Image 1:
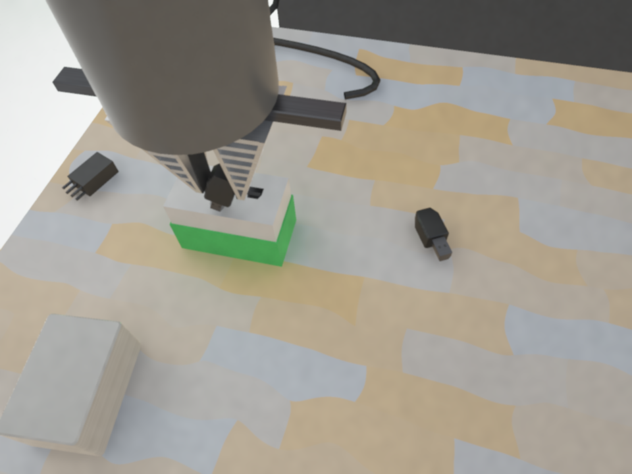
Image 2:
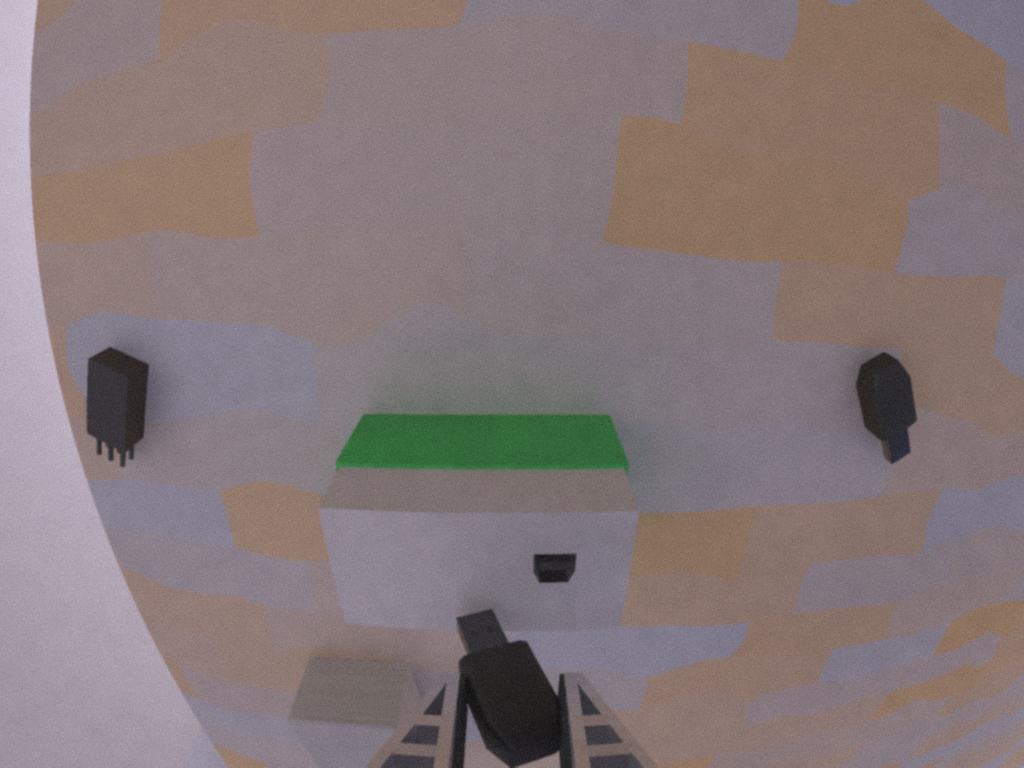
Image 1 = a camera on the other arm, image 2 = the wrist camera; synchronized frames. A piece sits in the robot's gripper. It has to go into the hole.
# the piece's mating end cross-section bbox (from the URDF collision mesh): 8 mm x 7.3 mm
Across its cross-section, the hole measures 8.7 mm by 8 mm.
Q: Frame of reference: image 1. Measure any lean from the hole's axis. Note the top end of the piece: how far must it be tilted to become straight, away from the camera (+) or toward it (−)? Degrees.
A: 14°

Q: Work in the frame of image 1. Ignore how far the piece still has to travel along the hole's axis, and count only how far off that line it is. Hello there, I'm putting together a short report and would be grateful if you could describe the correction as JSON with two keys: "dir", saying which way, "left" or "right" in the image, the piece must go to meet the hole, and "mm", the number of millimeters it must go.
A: {"dir": "right", "mm": 21.5}

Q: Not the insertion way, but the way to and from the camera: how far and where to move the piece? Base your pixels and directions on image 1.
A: 3.2 mm farther from the camera

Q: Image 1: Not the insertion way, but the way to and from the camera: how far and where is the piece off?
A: 3.2 mm too close to the camera

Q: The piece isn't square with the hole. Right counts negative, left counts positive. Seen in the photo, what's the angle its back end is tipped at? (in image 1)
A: -16°

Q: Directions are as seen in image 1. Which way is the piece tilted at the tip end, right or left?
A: Left

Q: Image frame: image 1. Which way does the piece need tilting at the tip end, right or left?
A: Right
